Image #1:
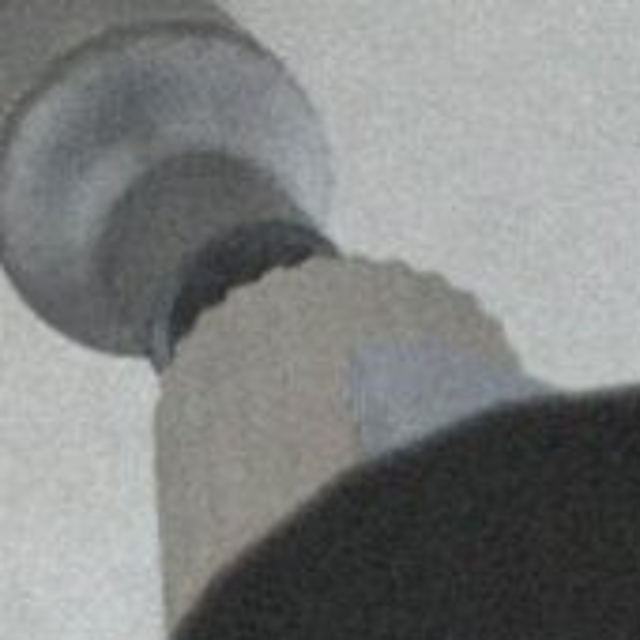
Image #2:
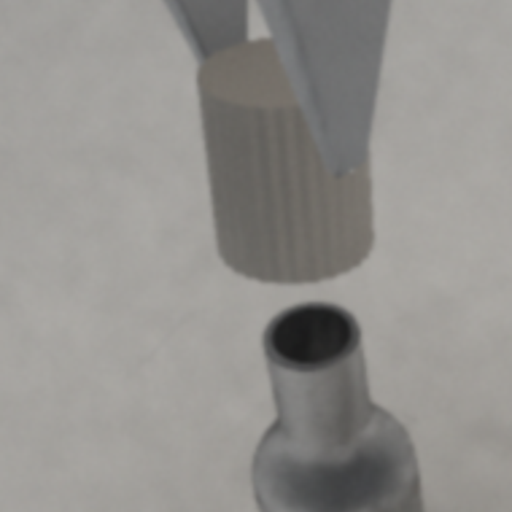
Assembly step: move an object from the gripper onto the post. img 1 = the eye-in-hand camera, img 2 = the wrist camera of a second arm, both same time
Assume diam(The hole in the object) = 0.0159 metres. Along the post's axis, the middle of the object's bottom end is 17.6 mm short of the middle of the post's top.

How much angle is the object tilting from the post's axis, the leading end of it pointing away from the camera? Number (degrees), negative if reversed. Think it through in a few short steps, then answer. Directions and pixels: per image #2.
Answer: Leading end at (296, 243)
20 mm back along its center line: (284, 104)
If it were straight, that would be at (274, 122)
The difference has a component of 18.9 px further from the camera
At about 4.93 px/mm, that's 18.9 / 4.93 = 3.8 mm
Its back end leans asin(3.8 / 20) = 11° that way, so its leading end points nearer to the camera
So: -11

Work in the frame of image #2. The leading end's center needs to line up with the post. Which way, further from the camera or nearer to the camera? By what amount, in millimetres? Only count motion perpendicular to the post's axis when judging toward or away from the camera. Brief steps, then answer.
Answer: Image #2: leading end at (296, 243), post at (311, 334)
Image #1: leading end at (335, 417), post at (255, 324)
Let g be the gap along the axis, d the offset away from image #2's camera, and s the offset to the right in image #2
s ≈ 0.1 mm
In image #2 it looks 12.3 mm out along the axis: 0.72 g + 0.7 d = 12.3
In image #1 it looks 0.4 mm across the axis (right is positive): -0.95 d - 0.3 s = 0.4
Solving: g = 17.5 mm, d = -0.5 mm
So: 0.5 mm further

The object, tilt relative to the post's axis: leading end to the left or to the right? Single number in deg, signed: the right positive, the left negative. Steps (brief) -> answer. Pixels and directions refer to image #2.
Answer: Leading end at (296, 243)
20 mm back along its center line: (284, 104)
If it were straight, that would be at (274, 122)
The difference has a component of 12.3 px to the right
At about 7.99 px/mm, that's 12.3 / 7.99 = 1.5 mm
Its back end leans asin(1.5 / 20) = 4° that way, so its leading end points to the left
So: -4
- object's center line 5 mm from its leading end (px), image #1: (343, 459)
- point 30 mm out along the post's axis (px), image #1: (396, 511)
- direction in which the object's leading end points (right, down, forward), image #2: [-0.01, 0.76, 0.65]
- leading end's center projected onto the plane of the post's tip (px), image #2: (312, 337)
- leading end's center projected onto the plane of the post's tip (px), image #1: (259, 317)
